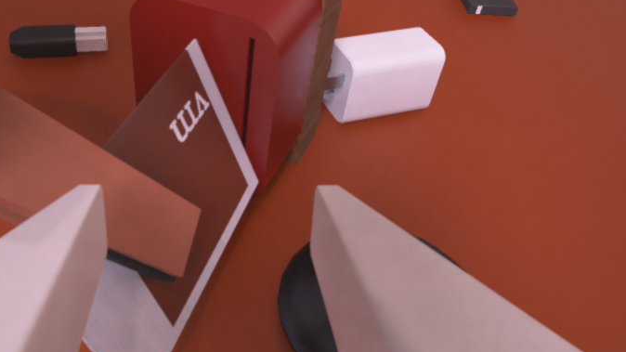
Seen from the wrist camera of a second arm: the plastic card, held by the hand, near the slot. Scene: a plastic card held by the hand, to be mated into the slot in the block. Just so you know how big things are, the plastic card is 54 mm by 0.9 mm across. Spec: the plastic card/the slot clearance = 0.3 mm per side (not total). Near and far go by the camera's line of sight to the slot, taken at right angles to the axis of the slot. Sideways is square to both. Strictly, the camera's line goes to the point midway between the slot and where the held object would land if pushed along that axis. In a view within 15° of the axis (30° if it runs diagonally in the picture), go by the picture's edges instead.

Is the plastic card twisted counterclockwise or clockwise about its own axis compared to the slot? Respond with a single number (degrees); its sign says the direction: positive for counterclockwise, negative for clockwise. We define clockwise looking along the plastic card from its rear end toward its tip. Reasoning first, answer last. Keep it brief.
Across its tip, its midline runs from x=196, y=43 to x=256, y=178
Matched to the slot, that would run from x=232, y=44 to x=225, y=174
So it's rolled about 26° counterclockwise
So: 26
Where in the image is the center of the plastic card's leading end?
x=228, y=115
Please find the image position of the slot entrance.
x=245, y=115
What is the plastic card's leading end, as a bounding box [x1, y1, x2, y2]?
[195, 42, 257, 178]
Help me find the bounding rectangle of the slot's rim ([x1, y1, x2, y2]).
[238, 41, 253, 176]
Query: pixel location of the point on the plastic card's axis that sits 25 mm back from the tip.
x=197, y=165
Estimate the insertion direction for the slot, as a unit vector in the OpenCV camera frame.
[0.46, -0.61, 0.65]
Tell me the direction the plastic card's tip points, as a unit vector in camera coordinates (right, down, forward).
[0.38, -0.64, 0.66]
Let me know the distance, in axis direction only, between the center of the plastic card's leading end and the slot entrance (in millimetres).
3.9
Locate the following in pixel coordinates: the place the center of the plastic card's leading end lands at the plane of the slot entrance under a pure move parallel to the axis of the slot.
x=234, y=109
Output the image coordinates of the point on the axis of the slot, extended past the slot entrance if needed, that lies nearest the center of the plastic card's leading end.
x=239, y=122
